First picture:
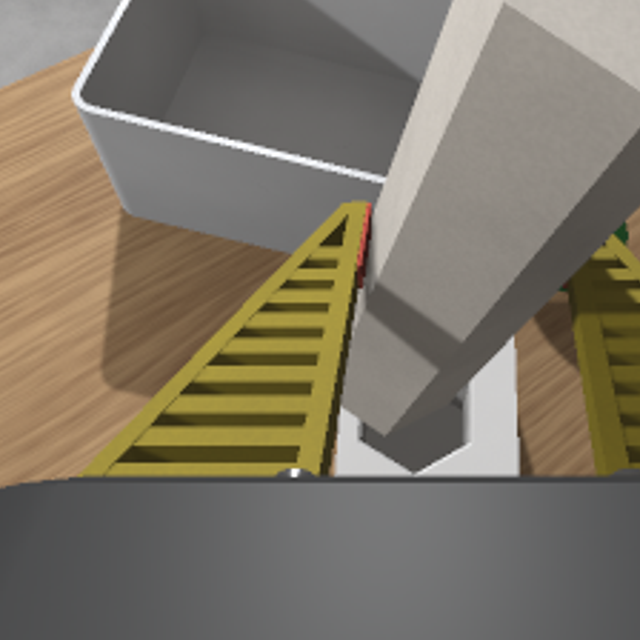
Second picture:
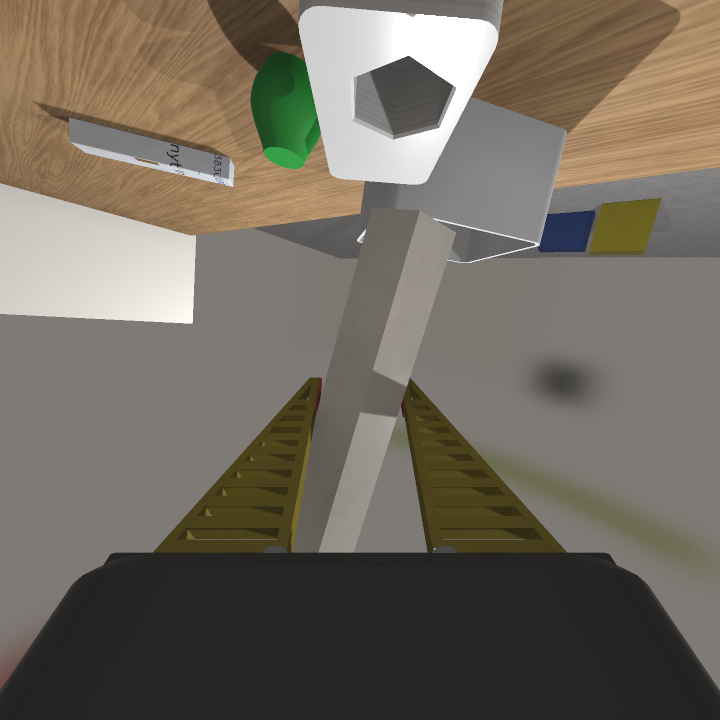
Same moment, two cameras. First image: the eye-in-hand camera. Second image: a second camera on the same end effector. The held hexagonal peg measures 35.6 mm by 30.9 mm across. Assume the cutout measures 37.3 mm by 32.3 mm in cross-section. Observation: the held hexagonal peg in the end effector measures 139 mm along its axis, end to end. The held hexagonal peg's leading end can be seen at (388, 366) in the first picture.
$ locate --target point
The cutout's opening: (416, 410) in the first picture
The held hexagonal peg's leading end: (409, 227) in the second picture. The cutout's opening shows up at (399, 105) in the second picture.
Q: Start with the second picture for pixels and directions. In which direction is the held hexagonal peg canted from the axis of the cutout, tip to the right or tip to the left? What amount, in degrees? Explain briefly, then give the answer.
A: Tip at (409, 227)
50 mm back along its center line: (373, 352)
If it were straight, that would be at (397, 356)
The difference has a component of 24.4 px to the left
At about 2.44 px/mm, that's 24.4 / 2.44 = 10.0 mm
Its back end leans asin(10.0 / 50) = 12° that way, so its tip points to the right
=> 12° right
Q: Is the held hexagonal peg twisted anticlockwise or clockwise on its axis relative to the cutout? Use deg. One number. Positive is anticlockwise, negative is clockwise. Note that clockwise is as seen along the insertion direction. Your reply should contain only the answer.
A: 0
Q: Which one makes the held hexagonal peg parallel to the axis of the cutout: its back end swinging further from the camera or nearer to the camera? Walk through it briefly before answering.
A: If it were straight, the held hexagonal peg would be seen about 74° from end-on
It's seen about 72° from end-on
Its back end leans 74 - 72 = 2° nearer to the camera, so its tip points further from the camera
=> further
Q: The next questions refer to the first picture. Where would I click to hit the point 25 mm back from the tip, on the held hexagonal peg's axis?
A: (409, 333)
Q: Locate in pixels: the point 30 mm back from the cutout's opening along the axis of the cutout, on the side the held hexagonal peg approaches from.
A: (418, 379)
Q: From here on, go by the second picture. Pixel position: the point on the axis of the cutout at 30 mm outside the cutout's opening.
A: (391, 197)
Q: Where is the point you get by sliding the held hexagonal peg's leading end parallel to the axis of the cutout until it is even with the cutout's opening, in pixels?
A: (421, 107)
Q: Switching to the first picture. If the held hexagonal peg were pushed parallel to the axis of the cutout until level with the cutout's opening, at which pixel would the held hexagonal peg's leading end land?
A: (389, 409)
